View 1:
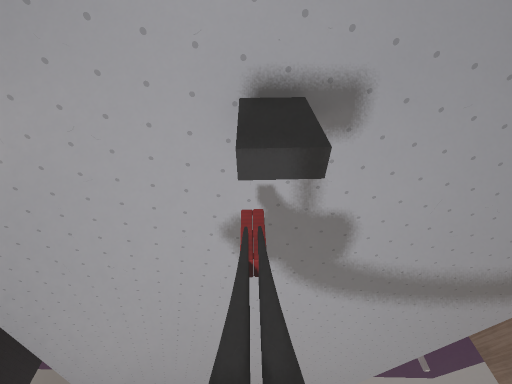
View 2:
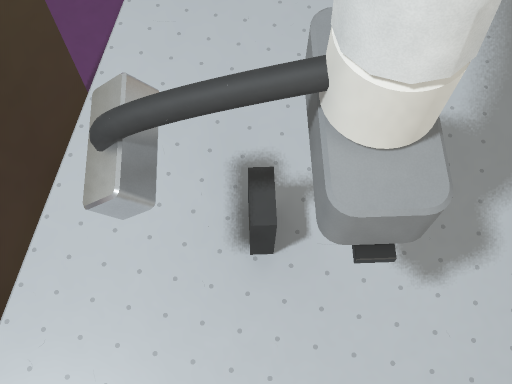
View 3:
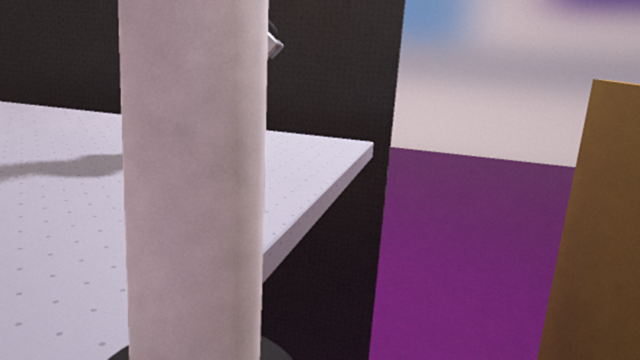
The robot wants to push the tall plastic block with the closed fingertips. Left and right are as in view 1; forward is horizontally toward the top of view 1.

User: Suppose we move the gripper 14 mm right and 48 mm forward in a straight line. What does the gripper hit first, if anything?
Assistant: The tall plastic block
